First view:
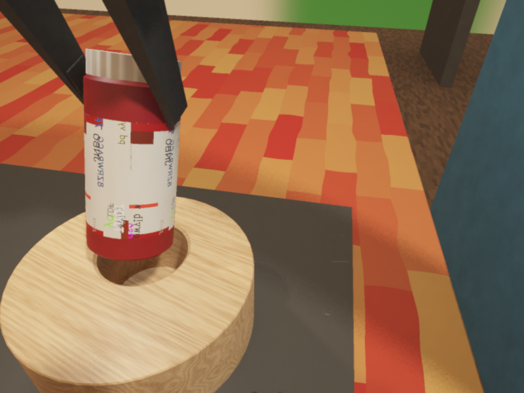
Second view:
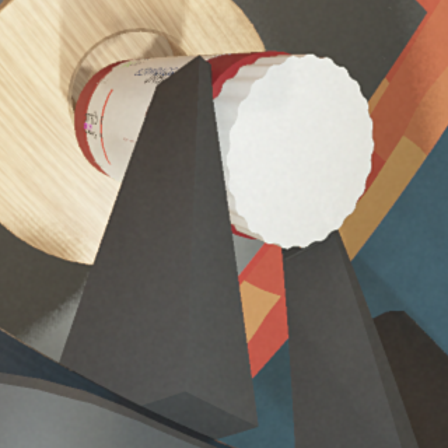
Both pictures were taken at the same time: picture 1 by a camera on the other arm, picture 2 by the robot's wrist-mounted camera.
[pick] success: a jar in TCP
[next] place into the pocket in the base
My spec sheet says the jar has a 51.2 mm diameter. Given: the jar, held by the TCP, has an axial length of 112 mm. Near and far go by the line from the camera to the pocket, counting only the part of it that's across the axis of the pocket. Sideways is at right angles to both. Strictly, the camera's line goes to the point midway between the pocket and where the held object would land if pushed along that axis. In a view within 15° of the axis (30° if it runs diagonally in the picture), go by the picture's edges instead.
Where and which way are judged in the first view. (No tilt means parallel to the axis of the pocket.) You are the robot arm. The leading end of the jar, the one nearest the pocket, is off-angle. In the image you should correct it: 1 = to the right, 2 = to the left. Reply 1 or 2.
1

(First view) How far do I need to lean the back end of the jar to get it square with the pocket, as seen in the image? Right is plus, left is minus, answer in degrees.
-13.4°

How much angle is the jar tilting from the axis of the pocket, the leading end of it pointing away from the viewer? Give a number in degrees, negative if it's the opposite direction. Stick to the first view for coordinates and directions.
-14.2

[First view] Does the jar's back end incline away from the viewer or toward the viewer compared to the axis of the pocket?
Away

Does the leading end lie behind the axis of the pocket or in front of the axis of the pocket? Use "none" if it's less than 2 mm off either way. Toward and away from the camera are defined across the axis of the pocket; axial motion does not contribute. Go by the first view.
In front

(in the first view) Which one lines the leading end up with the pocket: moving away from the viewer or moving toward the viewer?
Away
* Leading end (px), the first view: [131, 242]
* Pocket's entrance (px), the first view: [143, 249]
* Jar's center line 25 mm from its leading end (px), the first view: [132, 205]
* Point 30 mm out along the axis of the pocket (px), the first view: [134, 214]
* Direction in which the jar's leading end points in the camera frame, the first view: [-0.13, 0.94, 0.31]
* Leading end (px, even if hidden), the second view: [130, 120]
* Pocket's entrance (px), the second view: [138, 97]
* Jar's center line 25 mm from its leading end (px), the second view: [155, 125]
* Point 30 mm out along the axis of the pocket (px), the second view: [152, 120]
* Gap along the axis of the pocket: 13.3 mm
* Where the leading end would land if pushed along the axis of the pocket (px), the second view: [125, 110]
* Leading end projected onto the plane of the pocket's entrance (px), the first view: [135, 257]
